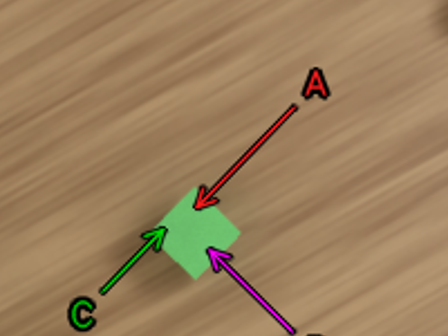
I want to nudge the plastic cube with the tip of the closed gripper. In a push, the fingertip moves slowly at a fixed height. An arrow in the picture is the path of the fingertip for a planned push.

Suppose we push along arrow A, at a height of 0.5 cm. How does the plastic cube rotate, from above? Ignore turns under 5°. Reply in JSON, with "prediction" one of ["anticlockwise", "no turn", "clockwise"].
{"prediction": "anticlockwise"}
